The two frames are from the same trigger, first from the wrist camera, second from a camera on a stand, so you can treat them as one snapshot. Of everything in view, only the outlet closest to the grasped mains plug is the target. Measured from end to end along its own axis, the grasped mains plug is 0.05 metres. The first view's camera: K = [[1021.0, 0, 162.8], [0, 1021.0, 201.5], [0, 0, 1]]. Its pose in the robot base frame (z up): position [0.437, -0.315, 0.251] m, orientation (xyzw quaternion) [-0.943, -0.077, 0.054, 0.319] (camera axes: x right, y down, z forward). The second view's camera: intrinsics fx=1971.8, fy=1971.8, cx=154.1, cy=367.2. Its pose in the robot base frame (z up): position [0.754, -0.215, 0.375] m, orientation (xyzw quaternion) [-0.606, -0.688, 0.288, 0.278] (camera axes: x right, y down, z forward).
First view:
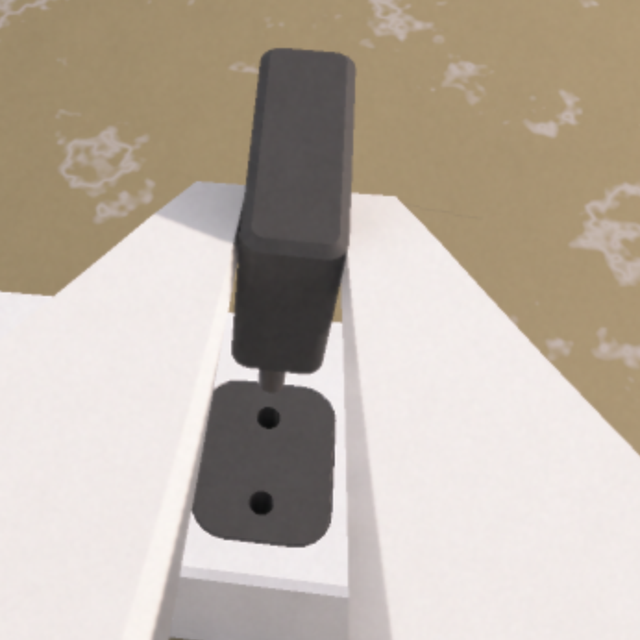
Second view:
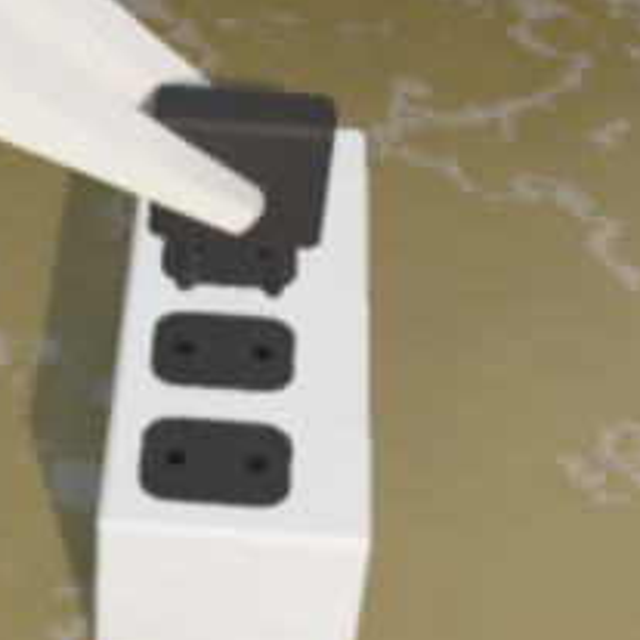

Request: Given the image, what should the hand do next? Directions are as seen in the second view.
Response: Tilt the grasped mains plug's top 2 deg farther from the camera, pivoting on its tip. Then guide it straight in.

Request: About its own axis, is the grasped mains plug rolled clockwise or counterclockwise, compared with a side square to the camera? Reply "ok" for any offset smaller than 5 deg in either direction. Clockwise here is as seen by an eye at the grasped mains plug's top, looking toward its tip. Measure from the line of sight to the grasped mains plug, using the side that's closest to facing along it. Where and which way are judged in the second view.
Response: ok

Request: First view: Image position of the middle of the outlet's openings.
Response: (265, 459)

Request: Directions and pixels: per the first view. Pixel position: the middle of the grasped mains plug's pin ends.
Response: (275, 332)

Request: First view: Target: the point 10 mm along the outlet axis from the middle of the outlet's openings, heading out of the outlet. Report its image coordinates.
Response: (266, 439)

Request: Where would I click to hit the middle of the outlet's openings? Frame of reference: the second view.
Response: (215, 460)

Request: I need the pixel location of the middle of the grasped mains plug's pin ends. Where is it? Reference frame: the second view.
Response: (228, 290)

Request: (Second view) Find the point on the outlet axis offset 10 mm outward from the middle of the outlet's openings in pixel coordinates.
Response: (218, 429)

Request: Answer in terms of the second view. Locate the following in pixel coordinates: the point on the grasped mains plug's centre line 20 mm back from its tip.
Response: (235, 219)

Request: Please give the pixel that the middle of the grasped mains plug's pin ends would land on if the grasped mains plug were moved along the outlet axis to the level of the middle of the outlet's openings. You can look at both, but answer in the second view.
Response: (215, 461)

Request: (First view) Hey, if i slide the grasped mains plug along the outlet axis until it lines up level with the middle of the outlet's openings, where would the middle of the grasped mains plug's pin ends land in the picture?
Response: (266, 459)
